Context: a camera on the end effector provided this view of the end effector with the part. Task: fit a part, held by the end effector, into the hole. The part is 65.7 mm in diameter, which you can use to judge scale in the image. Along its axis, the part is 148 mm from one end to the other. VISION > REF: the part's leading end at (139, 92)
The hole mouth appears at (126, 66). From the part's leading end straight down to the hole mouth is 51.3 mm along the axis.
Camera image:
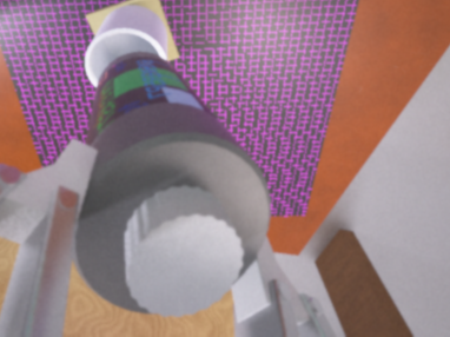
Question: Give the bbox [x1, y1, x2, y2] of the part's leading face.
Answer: [98, 53, 178, 130]
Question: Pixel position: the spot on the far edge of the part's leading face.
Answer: (133, 130)
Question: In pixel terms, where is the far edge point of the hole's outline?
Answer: (120, 95)
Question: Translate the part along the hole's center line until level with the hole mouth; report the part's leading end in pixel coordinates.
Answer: (144, 61)
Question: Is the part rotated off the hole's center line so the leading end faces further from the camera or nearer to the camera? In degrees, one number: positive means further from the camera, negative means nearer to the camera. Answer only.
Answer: +17.3
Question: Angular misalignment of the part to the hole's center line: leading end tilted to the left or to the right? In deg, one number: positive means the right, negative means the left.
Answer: -6.7
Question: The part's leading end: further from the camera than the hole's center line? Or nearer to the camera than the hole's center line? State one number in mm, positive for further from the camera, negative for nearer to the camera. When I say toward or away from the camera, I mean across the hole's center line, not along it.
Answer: -9.2
